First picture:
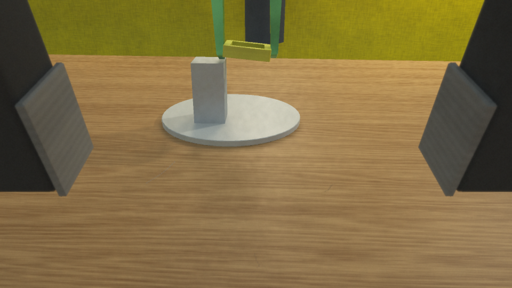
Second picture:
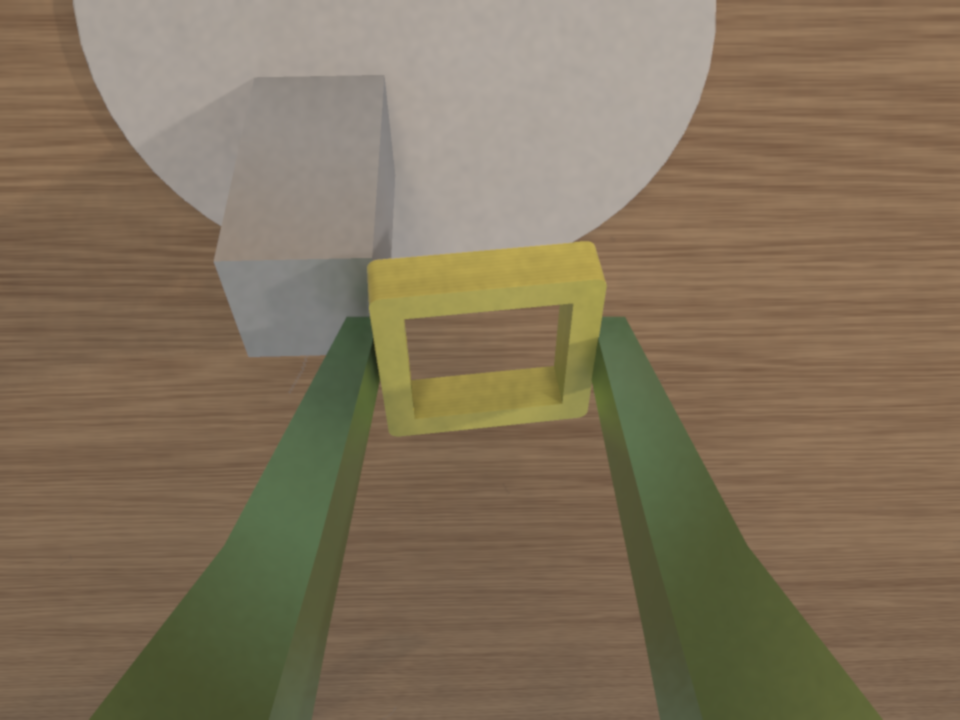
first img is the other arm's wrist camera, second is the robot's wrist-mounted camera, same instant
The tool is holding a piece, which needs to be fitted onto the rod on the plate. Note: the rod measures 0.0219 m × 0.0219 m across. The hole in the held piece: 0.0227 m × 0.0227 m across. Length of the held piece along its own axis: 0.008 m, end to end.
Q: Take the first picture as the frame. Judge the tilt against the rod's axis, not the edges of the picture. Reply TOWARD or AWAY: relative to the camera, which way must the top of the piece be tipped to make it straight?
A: TOWARD
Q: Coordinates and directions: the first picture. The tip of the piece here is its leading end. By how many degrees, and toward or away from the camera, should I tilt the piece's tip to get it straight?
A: 1.6 degrees, away from the camera.
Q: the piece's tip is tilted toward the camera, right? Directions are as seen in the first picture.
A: yes
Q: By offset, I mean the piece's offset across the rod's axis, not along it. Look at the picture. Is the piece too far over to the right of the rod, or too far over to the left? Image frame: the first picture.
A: right
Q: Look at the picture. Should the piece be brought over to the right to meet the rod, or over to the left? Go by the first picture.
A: left
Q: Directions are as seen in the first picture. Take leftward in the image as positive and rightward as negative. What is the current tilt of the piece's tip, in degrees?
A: 5.5°
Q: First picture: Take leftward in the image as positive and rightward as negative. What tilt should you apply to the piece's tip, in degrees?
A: -5.5°
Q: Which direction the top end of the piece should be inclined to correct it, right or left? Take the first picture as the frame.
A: It should be inclined to the left.
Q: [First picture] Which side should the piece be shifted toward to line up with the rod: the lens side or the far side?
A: the far side
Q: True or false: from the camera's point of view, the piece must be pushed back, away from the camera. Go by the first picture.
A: True
